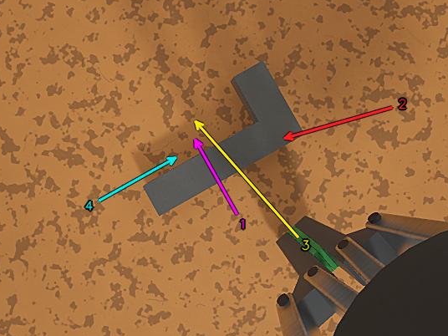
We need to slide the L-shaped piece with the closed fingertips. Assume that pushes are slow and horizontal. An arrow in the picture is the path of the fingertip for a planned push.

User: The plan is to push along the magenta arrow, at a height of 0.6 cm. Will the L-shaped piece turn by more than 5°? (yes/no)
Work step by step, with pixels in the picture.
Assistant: The push goes from (236, 213) to (195, 140).
In the picture, it goes mostly up.
The center of mass is at (230, 144).
The push's line passes left of the center of mass.
Pushing up, left of the center of mass, turns it clockwise.
Answer: yes
